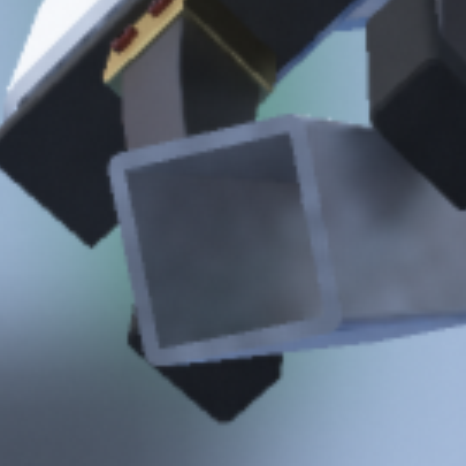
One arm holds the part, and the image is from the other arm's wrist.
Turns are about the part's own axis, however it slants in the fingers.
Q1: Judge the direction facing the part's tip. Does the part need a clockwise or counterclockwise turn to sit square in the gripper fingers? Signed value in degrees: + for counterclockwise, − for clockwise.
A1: 29
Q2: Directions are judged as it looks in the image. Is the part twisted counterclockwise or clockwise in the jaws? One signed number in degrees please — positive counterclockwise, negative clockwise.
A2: -29
